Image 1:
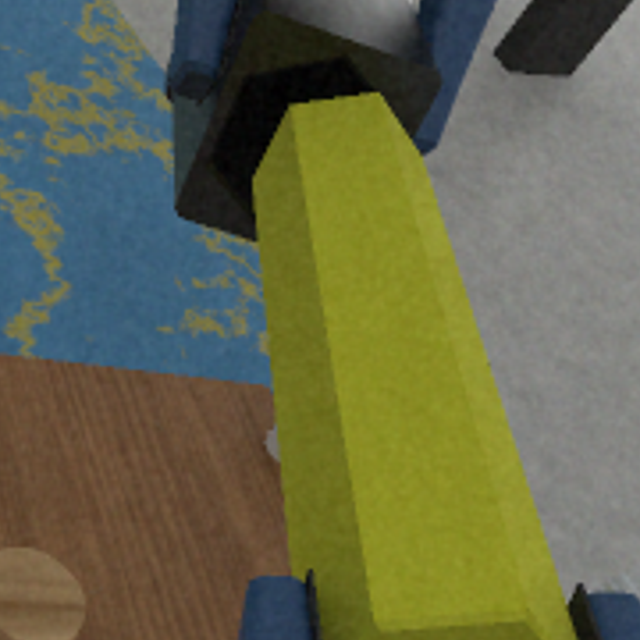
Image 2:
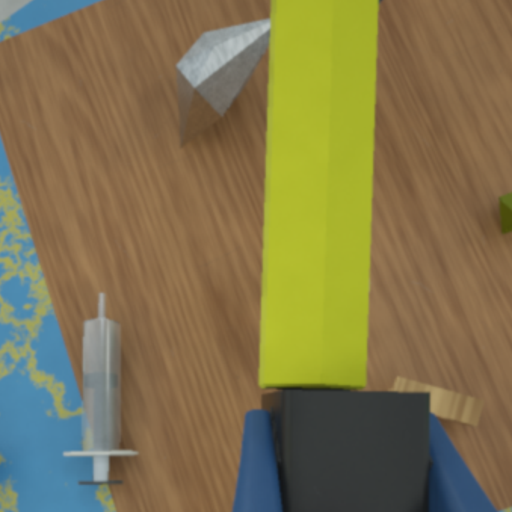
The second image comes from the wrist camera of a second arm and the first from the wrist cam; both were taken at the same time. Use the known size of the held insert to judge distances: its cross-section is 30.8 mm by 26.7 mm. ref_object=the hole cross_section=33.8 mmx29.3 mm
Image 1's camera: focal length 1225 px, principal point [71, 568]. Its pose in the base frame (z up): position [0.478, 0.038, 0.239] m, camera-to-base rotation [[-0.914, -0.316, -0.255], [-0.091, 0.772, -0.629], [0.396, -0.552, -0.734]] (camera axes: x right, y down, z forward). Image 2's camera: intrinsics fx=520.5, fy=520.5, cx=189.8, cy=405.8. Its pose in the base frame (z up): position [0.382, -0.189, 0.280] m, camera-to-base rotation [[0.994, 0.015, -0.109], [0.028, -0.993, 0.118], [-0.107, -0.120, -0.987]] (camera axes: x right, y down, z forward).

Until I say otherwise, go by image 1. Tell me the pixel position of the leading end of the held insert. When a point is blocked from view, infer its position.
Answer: [336, 167]
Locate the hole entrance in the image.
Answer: [302, 148]
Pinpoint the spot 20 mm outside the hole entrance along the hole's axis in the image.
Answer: [313, 201]
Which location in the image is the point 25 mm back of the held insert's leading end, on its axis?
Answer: [350, 235]
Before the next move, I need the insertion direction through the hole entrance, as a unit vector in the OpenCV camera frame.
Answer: [0.05, -0.70, 0.71]
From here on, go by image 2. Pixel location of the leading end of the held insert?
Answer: [309, 389]
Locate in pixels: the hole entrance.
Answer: [334, 393]
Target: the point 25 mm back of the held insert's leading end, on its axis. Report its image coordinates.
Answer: [312, 299]
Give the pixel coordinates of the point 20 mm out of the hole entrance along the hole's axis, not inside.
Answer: [335, 321]
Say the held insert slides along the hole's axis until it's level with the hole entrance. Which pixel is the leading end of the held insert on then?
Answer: [309, 393]
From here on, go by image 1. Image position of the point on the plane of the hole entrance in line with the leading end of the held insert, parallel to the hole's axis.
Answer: [335, 164]
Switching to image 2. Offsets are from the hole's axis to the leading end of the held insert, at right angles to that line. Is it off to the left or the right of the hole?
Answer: left
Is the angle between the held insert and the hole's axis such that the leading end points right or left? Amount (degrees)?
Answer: 1° left
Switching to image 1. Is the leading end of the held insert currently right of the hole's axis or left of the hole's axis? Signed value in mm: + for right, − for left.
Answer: 5.1
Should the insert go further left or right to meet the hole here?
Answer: left
